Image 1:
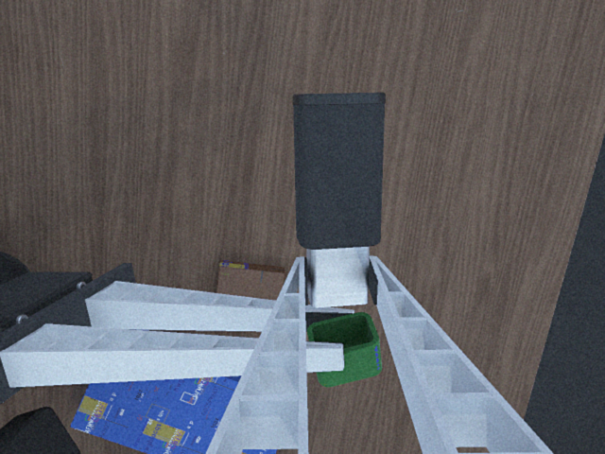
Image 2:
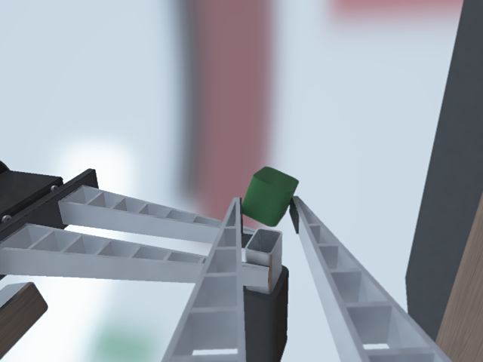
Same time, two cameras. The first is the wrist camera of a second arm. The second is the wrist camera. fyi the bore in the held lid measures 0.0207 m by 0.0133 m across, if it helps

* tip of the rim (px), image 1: (337, 298)
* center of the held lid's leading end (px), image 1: (342, 333)
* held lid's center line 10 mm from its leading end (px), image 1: (345, 351)
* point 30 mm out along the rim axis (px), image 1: (336, 371)
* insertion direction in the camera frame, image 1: [-0.02, -0.96, -0.28]
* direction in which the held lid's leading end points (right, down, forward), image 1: [-0.17, -0.80, -0.58]
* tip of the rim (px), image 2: (264, 240)
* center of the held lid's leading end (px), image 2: (263, 211)
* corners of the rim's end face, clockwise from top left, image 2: (257, 227), (283, 231), (271, 255), (243, 250)
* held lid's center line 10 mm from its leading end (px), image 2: (271, 192)
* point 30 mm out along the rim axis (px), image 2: (263, 180)
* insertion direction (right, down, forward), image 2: [0.03, 0.91, 0.42]
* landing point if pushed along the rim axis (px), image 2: (263, 238)
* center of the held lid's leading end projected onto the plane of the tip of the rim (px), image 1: (342, 298)
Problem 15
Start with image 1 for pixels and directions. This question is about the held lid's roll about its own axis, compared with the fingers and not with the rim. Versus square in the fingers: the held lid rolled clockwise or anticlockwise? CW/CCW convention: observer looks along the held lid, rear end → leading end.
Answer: clockwise
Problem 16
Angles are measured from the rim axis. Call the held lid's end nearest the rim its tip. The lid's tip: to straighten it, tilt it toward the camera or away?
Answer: Away, by 20°.
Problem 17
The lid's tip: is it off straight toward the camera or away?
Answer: Toward, by 20°.
